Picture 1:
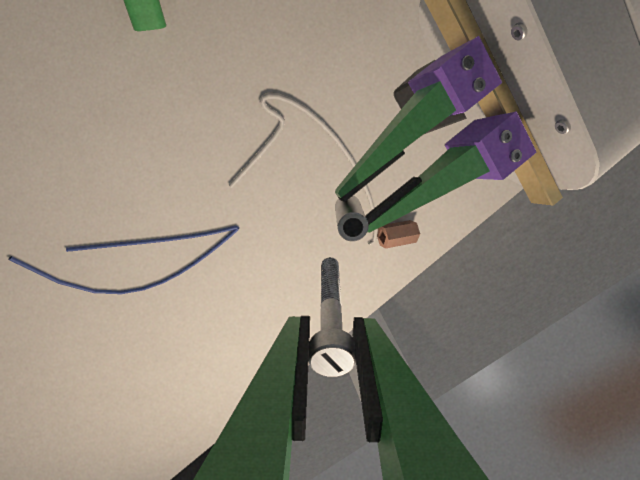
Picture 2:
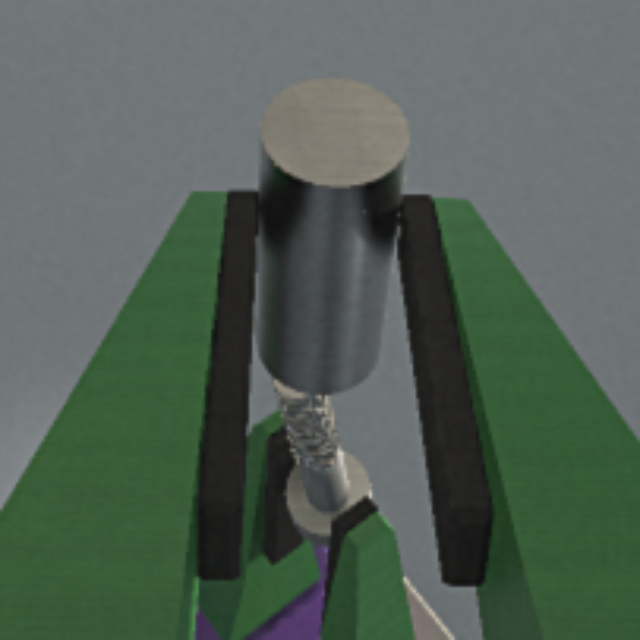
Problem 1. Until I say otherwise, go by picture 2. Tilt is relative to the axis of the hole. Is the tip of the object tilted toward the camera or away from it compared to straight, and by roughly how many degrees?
Toward the camera, 7.5°

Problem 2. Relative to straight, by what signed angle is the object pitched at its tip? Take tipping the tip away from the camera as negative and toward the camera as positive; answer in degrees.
+7.5°

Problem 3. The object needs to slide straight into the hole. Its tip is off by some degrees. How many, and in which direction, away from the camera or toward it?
7.5 degrees, toward the camera.

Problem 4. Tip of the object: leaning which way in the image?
Left

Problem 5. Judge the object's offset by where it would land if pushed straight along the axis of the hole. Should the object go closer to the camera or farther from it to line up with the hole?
Closer

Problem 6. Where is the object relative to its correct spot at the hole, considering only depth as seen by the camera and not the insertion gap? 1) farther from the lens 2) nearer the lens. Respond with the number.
1

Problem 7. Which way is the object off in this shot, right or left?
It's off to the left.

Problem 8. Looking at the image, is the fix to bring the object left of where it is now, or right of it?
The fix is to bring it right.
